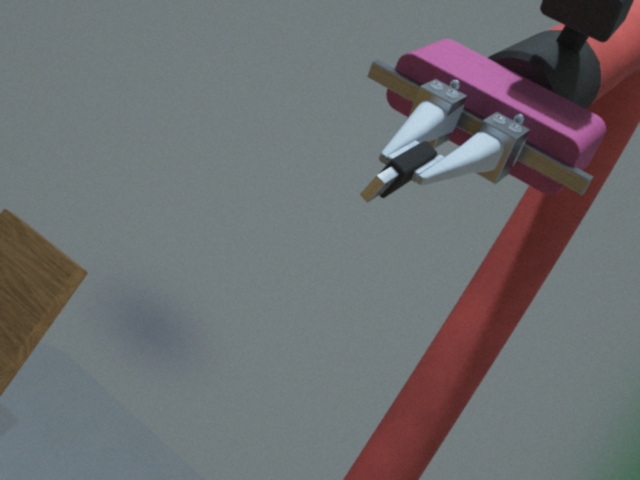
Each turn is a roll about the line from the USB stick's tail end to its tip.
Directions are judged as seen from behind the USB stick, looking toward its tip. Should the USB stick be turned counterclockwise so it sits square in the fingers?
no
